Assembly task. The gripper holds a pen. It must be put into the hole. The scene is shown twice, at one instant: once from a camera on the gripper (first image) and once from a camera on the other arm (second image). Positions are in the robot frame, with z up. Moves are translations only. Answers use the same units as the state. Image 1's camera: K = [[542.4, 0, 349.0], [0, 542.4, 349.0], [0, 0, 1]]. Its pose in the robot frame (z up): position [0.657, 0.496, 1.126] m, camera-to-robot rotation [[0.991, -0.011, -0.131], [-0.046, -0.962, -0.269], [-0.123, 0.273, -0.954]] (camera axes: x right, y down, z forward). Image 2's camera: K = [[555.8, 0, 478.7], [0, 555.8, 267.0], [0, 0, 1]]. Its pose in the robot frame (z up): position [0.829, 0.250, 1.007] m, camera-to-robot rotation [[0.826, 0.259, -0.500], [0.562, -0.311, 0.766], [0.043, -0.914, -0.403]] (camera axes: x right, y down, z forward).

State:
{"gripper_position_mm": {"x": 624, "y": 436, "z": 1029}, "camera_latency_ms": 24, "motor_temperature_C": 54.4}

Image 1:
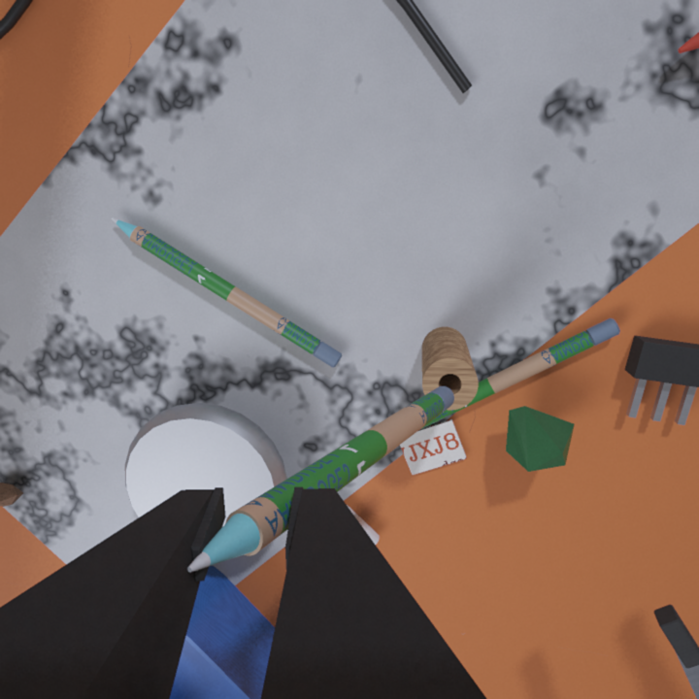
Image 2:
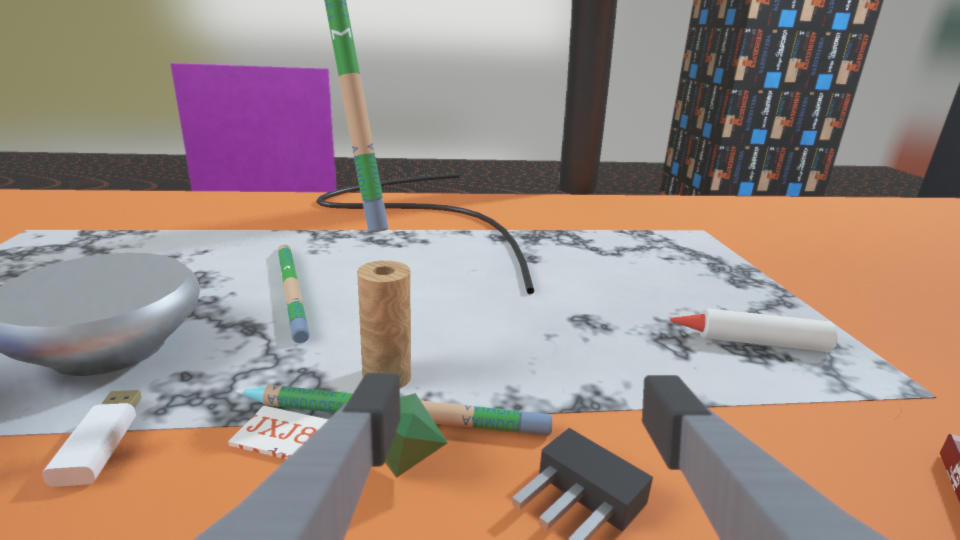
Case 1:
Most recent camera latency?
24 ms
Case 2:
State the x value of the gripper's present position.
624
